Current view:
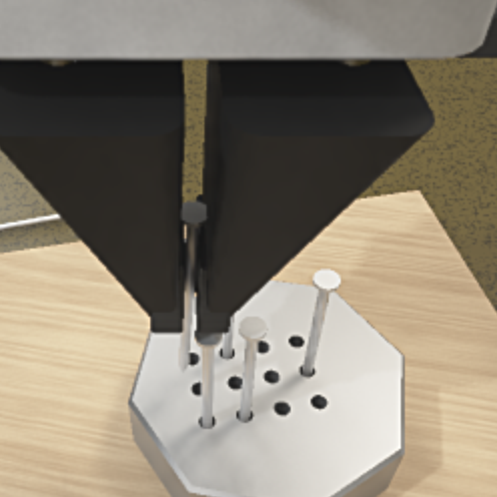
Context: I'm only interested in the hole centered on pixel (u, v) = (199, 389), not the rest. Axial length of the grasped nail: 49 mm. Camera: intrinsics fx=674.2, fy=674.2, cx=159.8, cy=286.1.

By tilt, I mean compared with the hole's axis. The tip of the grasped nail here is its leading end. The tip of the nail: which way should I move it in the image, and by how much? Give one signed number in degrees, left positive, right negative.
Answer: -3°
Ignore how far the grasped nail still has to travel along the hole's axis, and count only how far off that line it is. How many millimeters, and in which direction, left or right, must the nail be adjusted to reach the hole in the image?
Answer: 3.6 mm, right
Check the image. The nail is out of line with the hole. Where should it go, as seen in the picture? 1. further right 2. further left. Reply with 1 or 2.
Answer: 1
